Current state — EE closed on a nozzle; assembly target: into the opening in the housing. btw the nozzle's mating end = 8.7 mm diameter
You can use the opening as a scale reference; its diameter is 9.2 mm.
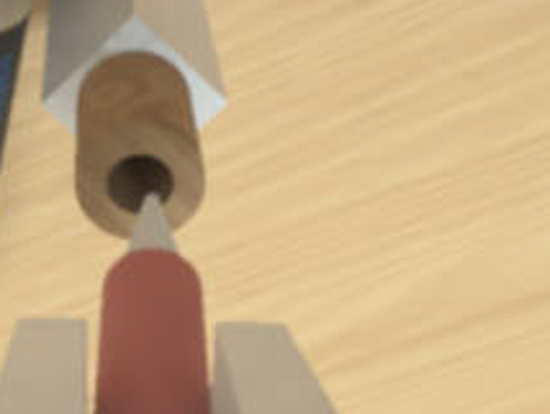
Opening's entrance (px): (140, 184)
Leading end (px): (152, 200)
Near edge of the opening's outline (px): (137, 154)
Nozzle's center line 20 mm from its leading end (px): (152, 274)
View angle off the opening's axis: 28°
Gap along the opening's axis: 4.2 mm
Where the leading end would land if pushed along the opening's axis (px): (150, 184)
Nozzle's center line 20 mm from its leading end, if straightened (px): (159, 283)
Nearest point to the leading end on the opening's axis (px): (141, 199)
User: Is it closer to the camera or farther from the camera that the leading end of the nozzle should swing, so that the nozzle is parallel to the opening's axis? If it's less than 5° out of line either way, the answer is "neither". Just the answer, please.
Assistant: neither
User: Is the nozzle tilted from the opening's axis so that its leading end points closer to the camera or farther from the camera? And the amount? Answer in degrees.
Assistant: 4° farther
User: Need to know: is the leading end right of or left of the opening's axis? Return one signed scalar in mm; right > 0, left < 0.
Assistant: 1.4
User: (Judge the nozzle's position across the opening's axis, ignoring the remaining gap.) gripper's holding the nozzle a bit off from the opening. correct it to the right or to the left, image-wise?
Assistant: to the left
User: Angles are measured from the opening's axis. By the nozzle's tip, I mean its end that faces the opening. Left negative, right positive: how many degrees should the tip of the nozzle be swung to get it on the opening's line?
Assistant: -2°
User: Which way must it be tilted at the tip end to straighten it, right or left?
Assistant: left
